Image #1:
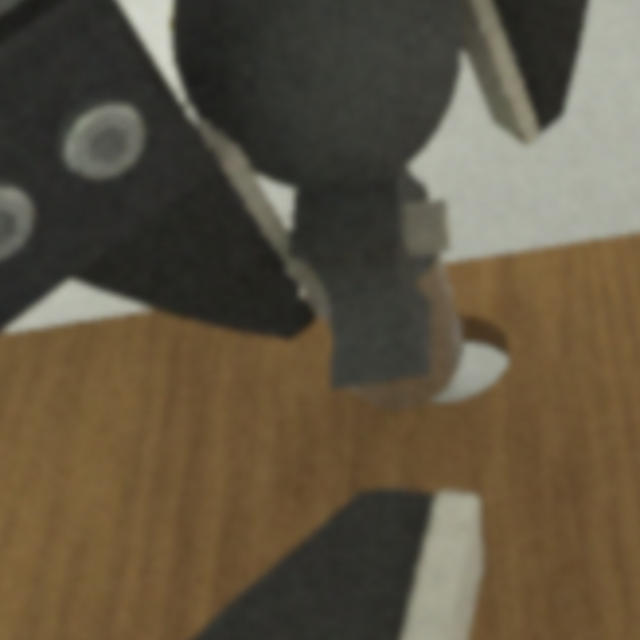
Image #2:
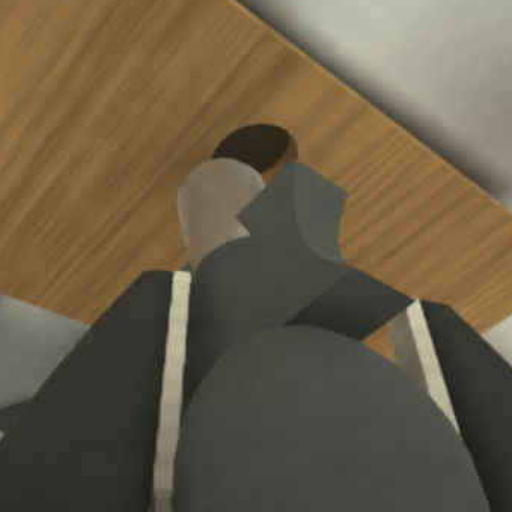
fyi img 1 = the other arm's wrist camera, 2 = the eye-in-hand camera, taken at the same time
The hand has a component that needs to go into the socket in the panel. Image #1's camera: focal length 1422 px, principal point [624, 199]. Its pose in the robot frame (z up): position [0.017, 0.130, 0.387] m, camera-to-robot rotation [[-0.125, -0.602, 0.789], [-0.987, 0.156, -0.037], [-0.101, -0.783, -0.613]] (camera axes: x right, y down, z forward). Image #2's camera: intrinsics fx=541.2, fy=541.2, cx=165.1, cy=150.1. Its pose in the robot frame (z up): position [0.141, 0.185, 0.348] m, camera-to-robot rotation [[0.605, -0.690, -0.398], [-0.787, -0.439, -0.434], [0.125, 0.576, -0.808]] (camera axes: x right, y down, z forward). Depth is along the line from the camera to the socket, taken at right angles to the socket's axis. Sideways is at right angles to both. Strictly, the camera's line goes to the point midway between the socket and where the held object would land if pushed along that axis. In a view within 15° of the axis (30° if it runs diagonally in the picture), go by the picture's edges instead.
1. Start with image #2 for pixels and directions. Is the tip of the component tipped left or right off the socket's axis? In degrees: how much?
0.3° left
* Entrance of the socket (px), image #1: [448, 357]
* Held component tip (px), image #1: [407, 373]
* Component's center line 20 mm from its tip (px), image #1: [363, 205]
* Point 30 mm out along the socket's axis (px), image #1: [385, 102]
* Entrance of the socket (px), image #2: [254, 161]
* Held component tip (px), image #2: [217, 187]
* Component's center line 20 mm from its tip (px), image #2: [259, 314]
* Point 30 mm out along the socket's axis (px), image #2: [342, 362]
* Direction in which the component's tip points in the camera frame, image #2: [-0.13, -0.58, 0.80]
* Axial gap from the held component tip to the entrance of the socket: 3.0 mm
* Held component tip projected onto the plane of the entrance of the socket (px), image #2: [213, 173]
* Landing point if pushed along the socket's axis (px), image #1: [413, 395]
